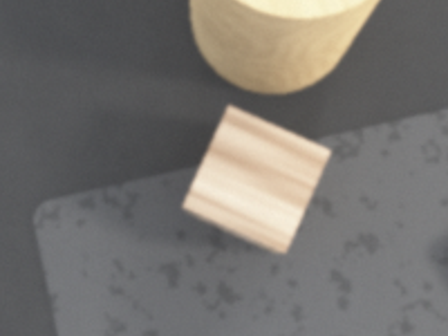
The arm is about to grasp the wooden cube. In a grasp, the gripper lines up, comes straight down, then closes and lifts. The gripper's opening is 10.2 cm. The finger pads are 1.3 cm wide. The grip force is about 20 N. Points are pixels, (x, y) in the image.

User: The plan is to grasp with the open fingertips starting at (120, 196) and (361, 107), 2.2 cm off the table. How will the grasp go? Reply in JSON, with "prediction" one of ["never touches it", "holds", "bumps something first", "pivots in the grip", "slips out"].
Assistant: {"prediction": "slips out"}
